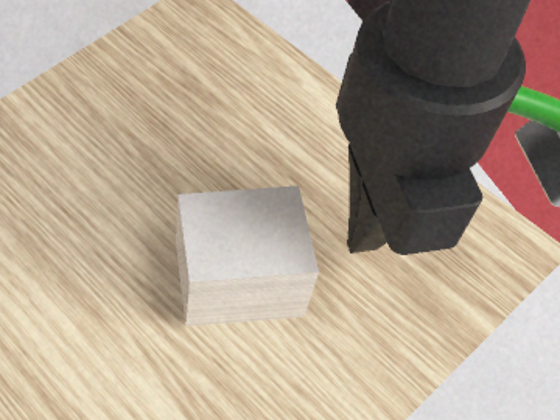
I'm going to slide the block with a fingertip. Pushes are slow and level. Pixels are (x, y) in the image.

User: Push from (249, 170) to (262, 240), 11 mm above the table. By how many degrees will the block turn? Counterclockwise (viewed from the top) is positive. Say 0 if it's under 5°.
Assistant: -15
